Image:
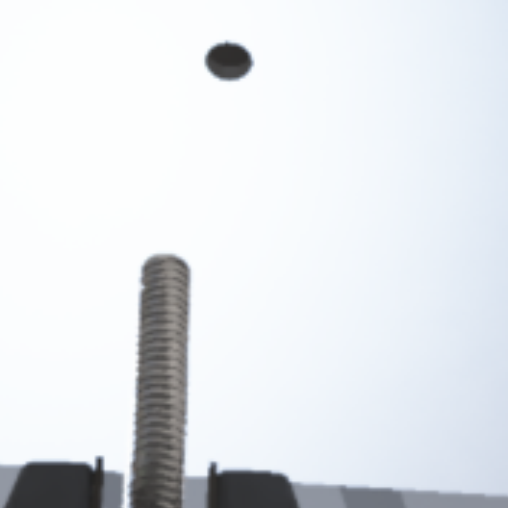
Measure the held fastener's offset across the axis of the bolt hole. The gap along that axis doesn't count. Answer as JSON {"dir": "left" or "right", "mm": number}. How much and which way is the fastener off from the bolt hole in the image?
{"dir": "left", "mm": 4}

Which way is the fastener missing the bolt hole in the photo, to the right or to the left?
It's missing it to the left.

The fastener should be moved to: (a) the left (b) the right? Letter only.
b

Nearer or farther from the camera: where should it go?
nearer

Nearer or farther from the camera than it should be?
farther

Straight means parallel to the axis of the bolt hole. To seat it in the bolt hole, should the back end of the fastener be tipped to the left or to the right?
left

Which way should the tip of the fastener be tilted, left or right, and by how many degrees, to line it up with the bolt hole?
Right, 3 degrees

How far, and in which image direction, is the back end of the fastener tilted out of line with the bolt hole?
3° to the right
